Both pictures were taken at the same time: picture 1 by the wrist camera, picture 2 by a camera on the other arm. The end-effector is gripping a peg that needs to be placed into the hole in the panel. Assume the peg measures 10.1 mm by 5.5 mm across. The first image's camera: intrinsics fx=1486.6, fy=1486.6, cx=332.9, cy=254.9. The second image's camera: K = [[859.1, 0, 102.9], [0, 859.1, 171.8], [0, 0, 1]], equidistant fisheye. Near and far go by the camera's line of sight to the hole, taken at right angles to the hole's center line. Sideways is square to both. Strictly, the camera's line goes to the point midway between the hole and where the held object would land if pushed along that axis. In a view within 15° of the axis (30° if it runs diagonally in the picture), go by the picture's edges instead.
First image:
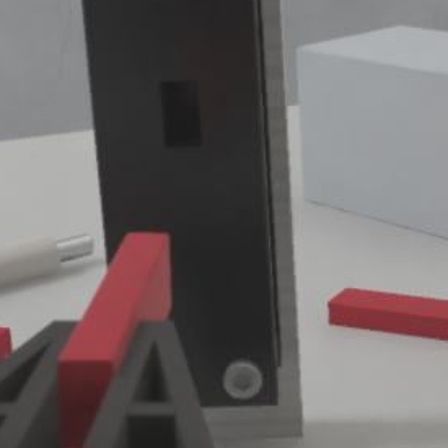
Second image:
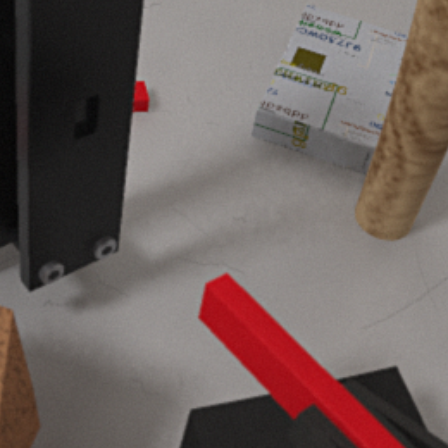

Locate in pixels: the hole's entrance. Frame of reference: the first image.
[181, 114]

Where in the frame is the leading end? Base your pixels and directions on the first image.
[148, 271]

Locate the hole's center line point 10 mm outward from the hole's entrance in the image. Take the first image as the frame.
[174, 130]

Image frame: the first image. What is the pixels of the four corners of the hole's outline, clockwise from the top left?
[159, 82], [197, 80], [202, 146], [164, 148]

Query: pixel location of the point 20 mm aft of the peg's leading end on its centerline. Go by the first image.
[127, 319]

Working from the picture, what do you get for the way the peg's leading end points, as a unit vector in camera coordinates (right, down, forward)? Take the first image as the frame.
[0.00, -0.27, 0.96]

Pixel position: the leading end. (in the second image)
[212, 295]

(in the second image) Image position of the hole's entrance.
[86, 117]

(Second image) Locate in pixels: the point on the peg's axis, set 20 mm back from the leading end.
[282, 367]

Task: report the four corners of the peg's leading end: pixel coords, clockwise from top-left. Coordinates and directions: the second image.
[205, 283], [228, 271], [219, 307], [197, 318]

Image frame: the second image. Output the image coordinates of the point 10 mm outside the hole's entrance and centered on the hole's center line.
[113, 145]

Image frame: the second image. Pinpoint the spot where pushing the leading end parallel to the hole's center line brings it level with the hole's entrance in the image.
[82, 153]

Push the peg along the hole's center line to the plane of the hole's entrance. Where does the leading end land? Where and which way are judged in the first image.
[182, 176]

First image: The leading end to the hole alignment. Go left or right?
Left

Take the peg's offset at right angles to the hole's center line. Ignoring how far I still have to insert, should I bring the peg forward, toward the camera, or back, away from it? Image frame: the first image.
I should bring it forward.

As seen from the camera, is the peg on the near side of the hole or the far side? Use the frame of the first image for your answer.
far

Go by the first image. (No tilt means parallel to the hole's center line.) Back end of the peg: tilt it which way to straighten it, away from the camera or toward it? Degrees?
Away from the camera, 3°

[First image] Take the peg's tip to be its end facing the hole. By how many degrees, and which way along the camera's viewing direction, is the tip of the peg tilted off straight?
3° away from the camera

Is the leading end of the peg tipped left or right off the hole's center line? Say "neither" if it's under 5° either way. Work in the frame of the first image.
neither

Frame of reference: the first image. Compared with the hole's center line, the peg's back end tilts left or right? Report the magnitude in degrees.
1° left

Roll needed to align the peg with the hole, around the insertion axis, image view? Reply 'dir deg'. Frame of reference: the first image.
ccw 2

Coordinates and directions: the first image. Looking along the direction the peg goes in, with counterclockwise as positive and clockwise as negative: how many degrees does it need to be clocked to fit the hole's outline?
2°
